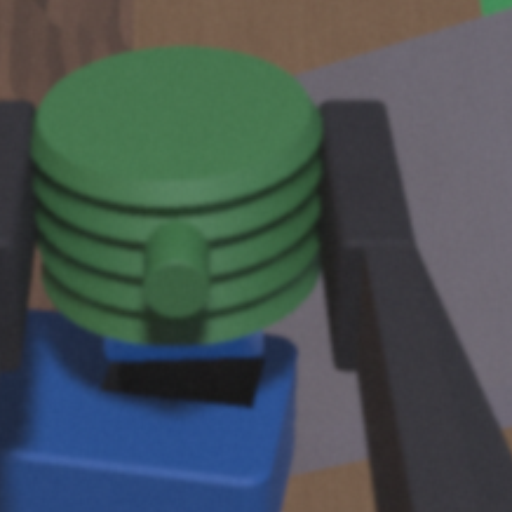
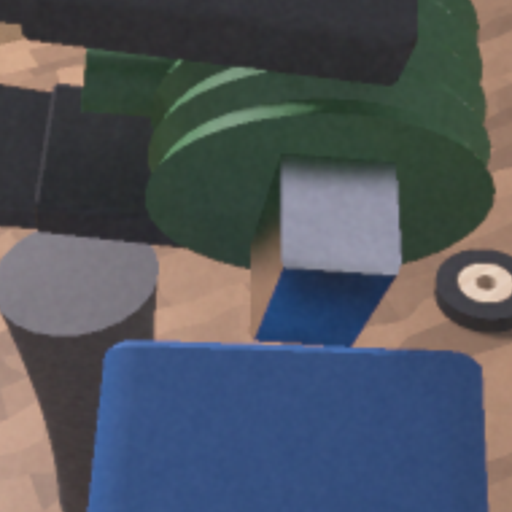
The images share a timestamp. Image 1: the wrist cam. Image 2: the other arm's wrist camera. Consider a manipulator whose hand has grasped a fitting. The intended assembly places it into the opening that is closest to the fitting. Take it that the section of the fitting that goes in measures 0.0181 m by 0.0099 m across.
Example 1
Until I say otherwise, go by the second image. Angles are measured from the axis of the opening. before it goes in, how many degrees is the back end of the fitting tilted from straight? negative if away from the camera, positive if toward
-2°

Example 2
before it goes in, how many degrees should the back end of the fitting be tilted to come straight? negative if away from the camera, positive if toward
+2°

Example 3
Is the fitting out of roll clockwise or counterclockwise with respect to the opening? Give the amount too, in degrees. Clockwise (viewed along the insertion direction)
11° counterclockwise

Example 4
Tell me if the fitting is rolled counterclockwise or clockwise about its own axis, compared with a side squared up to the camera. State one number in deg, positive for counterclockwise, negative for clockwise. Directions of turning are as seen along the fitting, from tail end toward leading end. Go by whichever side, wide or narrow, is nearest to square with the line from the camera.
11

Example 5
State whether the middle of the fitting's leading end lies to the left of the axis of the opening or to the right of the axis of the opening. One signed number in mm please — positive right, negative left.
-1.6

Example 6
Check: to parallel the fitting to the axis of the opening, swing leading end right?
No

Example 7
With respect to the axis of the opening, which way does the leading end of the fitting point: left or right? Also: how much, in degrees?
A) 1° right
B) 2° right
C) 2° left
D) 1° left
B

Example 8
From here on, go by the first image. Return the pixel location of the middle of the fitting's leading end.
[184, 333]

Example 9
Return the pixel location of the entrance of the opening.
[183, 374]

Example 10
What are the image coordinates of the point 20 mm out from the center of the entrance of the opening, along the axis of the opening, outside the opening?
[183, 233]

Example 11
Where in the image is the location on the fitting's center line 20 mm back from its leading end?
[177, 190]

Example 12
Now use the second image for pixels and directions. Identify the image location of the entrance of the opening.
[337, 392]

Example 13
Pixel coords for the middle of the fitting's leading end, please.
[320, 310]

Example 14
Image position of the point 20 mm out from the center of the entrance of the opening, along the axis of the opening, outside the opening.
[340, 181]

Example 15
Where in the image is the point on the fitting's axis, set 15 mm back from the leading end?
[317, 160]

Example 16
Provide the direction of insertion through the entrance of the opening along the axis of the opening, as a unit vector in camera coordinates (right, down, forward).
[-0.05, 0.89, -0.45]

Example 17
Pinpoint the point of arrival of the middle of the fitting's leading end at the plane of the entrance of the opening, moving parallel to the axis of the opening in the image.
[318, 390]

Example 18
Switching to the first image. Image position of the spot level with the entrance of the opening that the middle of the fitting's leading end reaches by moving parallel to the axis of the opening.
[184, 382]
